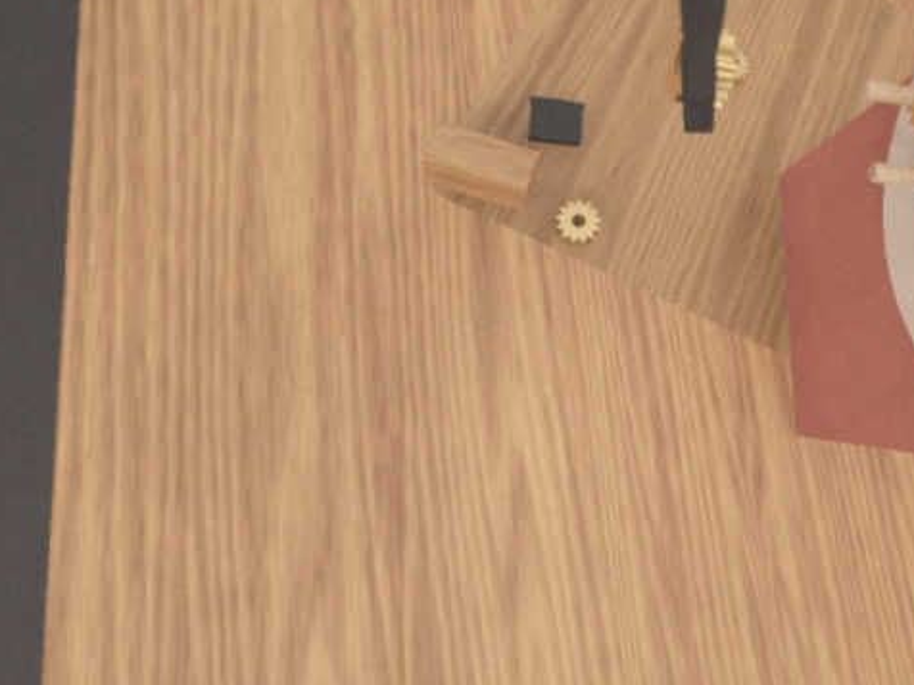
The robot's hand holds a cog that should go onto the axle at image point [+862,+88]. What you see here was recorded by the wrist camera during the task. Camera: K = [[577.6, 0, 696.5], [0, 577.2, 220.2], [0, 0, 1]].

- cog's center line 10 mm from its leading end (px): (689, 65)
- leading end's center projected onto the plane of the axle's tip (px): (841, 89)
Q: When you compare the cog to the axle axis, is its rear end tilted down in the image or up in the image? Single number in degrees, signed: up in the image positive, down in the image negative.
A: 0
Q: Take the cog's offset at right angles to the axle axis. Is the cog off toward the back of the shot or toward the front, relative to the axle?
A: Toward the back
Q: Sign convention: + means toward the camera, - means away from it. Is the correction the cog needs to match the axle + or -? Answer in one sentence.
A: The correction is +.
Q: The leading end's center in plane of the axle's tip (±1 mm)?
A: no
